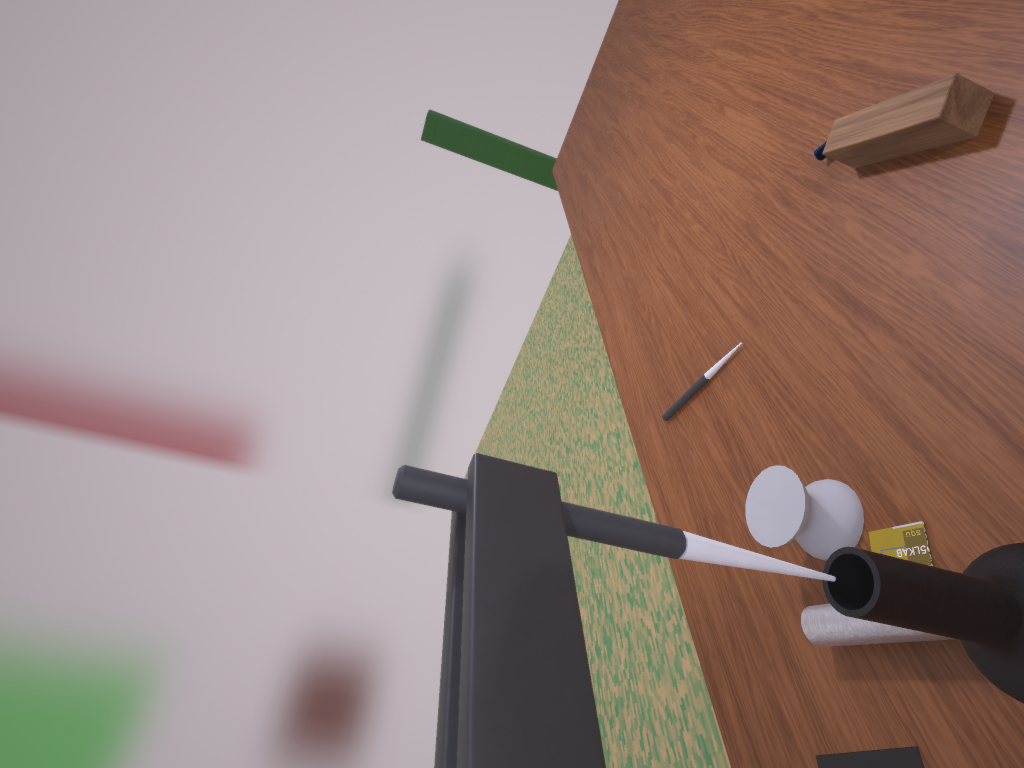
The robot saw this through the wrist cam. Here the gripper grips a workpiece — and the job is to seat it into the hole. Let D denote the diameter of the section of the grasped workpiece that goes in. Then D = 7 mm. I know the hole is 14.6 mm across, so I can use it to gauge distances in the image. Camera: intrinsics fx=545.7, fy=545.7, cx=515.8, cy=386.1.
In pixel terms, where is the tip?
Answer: (833, 578)
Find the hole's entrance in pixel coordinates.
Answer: (849, 581)
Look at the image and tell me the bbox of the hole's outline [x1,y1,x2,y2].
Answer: [827, 553, 873, 610]
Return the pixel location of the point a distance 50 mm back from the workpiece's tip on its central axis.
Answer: (674, 543)
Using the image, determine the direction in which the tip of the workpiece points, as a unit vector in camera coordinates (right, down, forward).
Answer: [0.94, 0.26, 0.23]
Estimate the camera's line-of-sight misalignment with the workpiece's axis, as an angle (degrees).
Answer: 44 degrees
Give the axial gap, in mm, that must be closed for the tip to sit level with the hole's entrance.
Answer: 1.7 mm
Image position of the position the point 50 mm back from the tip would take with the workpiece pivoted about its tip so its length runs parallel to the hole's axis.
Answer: (673, 543)
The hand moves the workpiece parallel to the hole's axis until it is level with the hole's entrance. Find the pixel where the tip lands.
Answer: (838, 580)
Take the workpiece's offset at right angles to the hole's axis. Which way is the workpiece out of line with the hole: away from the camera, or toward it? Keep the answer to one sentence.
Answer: It is out of line away from the camera.
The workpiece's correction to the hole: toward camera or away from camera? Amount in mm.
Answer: Toward camera, 3.6 mm.
